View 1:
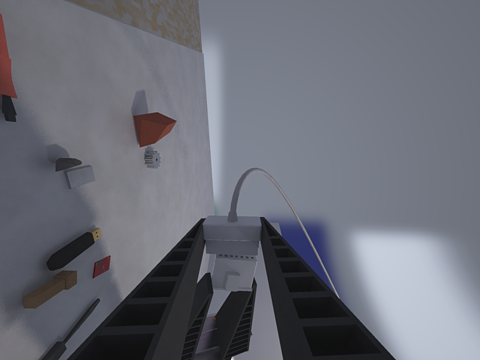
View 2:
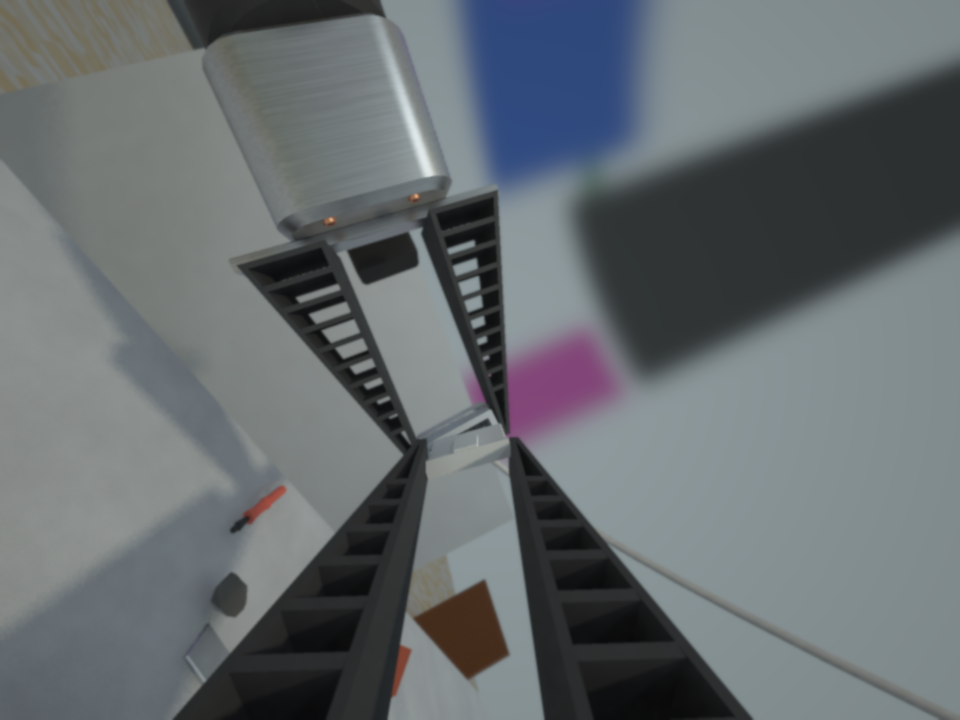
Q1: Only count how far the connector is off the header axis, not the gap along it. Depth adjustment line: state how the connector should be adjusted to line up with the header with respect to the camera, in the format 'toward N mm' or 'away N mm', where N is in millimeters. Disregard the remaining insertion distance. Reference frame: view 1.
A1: away 0.8 mm

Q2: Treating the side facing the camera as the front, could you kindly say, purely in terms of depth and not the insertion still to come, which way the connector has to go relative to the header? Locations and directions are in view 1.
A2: Toward the back

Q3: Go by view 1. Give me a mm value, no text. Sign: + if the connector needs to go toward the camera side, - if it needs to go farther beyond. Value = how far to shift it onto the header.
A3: -0.8

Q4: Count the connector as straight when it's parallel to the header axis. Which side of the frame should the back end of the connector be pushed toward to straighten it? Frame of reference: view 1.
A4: Right

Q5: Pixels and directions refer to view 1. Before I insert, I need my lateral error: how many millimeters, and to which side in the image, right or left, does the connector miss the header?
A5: 3.1 mm, right

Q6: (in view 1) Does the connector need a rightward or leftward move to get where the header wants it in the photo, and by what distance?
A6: Leftward, 3.1 mm

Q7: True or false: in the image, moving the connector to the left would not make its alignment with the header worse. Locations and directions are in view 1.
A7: True
